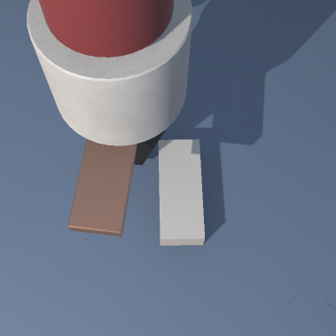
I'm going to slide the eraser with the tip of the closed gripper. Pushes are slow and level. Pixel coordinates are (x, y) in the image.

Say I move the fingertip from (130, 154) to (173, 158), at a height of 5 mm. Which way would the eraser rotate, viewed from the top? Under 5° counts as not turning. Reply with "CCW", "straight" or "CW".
CW
